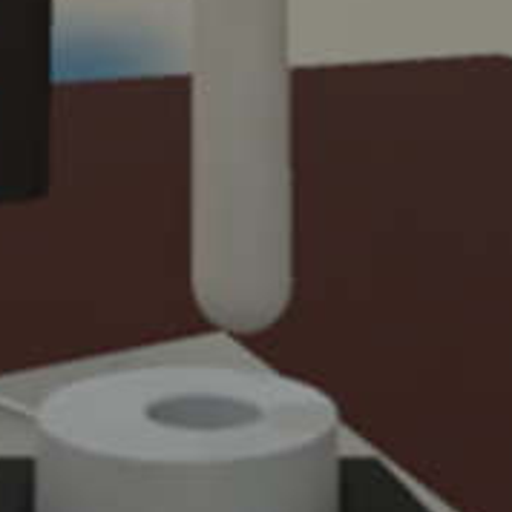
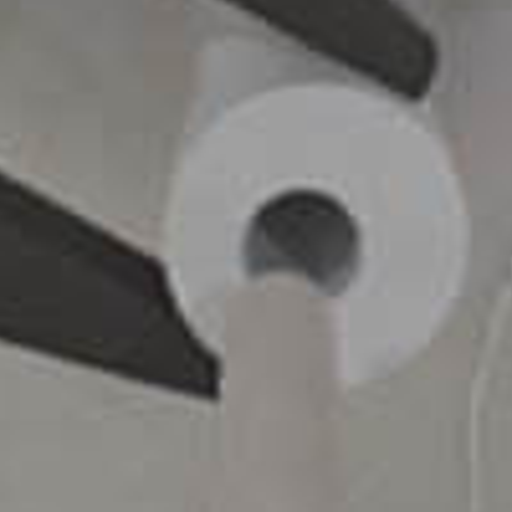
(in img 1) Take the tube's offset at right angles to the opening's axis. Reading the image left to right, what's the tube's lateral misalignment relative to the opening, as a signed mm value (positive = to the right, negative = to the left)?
+4.8 mm
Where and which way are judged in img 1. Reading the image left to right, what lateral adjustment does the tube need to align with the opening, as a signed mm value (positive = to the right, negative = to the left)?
-4.8 mm
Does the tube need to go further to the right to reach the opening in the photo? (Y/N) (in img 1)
N
